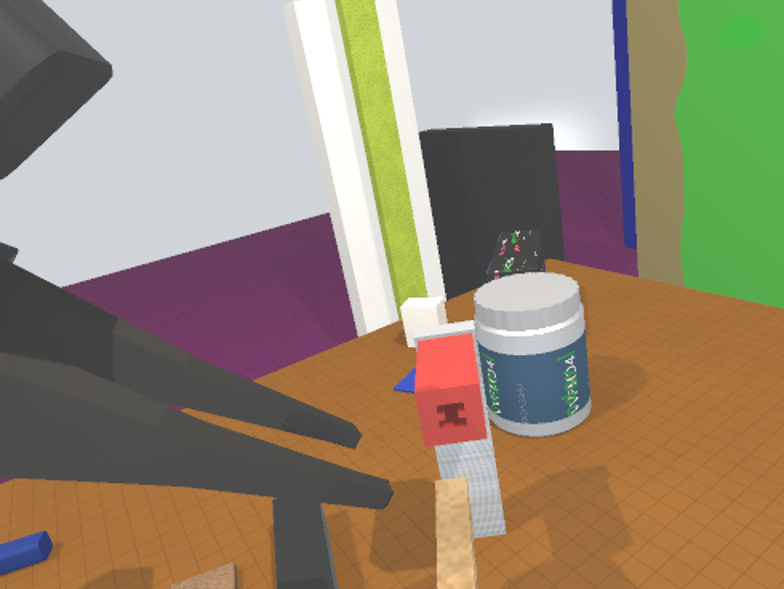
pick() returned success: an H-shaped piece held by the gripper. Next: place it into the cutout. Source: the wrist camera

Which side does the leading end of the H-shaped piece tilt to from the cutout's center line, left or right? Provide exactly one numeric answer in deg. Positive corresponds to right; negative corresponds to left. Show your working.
Leading end at [453, 489]
20 mm back along its center line: [456, 550]
If it were straight, that would be at [455, 543]
The difference has a component of 0.7 px right
At about 3.98 px/mm, that's 0.7 / 3.98 = 0.2 mm
Its rear end leans asin(0.2 / 20) = 1° that way, so its leading end points left
So: -1

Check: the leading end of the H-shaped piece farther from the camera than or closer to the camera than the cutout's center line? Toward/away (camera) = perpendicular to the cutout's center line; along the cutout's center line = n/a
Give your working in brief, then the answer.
Leading end at [453, 489], cutout at [451, 416]
Gap along the axis ≈ 42.4 mm
Pushed straight in, it lands at [449, 408]
Its miss has a component of 7.3 px closer to the camera
Scale that way ≈ 2.44 px/mm
Offset = 7.3 / 2.44 = 3.0 mm
So: closer

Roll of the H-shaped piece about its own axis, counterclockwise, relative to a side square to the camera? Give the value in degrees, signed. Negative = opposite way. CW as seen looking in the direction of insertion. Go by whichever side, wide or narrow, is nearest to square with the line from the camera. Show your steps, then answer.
Across its leading end, its midline runs from [437, 491] to [468, 487]
Square to the camera, that would run from [437, 490] to [468, 489]
So it's rolled about 6° counterclockwise
So: +6

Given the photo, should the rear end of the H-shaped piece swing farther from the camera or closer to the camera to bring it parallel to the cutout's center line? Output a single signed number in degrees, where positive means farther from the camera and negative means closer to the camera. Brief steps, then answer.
If it were straight, the H-shaped piece would be seen about 40° from end-on
It's seen about 46° from end-on
Its rear end leans 46 - 40 = 6° farther from the camera, so its leading end points closer to the camera
So: -6
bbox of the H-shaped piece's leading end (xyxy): [436, 477, 469, 502]
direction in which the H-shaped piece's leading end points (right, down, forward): [-0.02, -0.44, 0.90]
